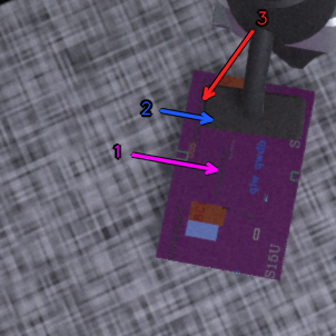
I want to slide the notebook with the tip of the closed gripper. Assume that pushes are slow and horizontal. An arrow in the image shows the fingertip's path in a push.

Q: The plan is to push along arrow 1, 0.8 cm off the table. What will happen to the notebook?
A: It slides along with almost no turn.
